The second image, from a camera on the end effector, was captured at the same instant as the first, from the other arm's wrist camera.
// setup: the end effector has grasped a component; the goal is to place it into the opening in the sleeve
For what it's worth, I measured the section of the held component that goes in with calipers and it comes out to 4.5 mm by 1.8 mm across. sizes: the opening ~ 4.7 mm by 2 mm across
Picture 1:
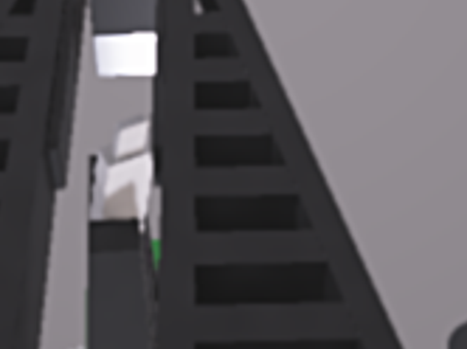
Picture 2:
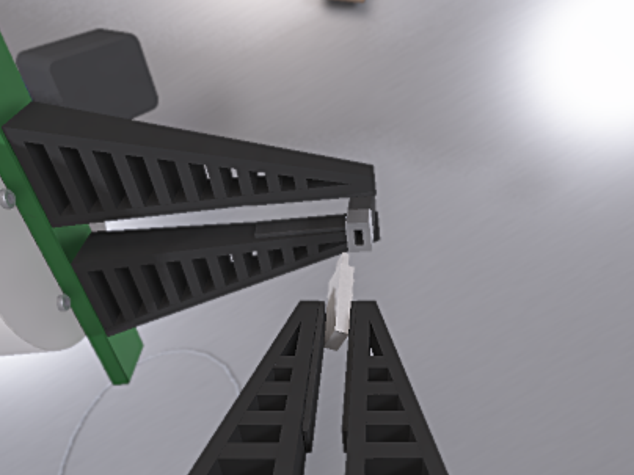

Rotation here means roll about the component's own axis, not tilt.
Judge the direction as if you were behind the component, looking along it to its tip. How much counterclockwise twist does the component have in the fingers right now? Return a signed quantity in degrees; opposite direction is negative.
-26

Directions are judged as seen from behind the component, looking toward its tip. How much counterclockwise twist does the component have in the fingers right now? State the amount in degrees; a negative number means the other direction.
-26

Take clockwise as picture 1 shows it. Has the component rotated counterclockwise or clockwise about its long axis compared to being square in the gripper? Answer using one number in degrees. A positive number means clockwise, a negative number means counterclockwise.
-26
